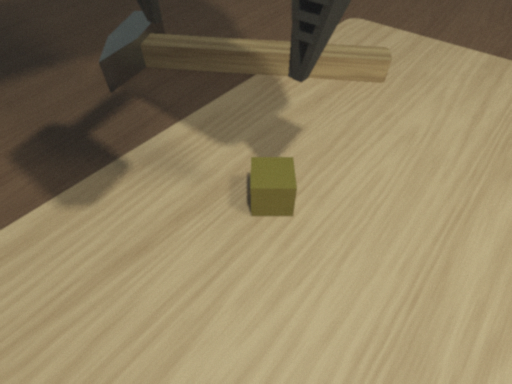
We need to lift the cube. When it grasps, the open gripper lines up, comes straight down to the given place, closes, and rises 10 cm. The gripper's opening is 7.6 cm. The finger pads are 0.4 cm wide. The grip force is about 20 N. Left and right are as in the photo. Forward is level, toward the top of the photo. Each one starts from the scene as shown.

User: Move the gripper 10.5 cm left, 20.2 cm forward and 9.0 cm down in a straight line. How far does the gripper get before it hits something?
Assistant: About 15.4 cm

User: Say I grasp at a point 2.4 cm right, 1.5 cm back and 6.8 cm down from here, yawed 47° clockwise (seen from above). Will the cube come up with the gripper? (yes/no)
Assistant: yes

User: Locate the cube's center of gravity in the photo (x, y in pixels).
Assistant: (272, 186)

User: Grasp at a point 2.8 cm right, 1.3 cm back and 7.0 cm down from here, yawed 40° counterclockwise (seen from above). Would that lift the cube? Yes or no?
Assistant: Yes

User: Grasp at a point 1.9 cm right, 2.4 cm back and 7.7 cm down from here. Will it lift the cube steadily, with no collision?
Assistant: No

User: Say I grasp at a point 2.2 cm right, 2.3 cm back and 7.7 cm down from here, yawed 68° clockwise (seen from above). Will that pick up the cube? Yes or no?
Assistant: Yes

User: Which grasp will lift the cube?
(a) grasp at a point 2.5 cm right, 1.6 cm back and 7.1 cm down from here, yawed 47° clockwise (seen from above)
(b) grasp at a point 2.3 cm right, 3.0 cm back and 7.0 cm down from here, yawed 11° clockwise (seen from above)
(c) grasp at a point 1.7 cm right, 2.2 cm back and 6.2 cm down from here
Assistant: (a)

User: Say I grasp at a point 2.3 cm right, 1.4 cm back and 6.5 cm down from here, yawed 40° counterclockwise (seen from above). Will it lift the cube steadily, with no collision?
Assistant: Yes.

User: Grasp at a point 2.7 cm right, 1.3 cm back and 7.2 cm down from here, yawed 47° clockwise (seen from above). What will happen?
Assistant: It's held firmly, and lifts cleanly.
